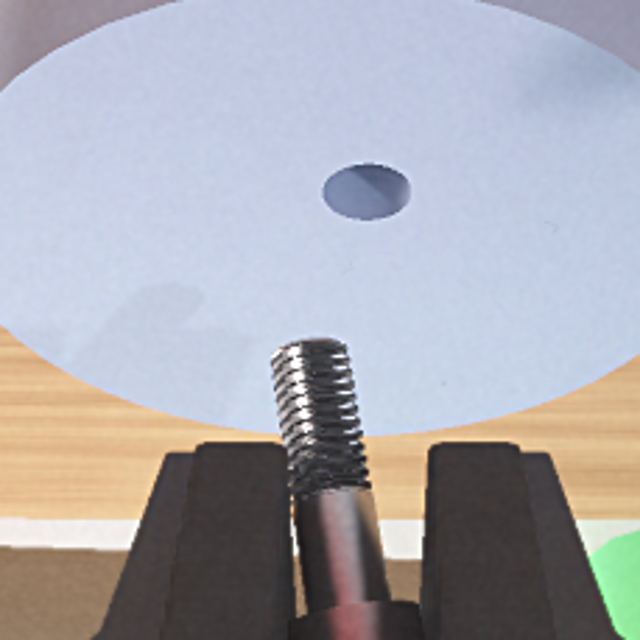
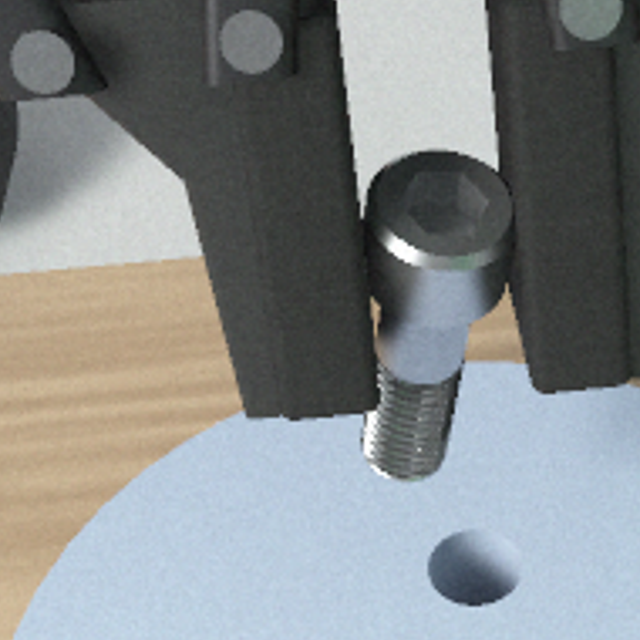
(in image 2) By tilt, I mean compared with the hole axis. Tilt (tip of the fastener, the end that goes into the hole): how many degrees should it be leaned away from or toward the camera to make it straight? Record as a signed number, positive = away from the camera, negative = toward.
-6°
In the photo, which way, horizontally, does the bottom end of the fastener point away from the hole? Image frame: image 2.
Left
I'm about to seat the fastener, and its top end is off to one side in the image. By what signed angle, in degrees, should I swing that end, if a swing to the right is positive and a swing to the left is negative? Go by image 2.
-9°
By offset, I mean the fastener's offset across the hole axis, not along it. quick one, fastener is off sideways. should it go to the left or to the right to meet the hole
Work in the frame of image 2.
to the right
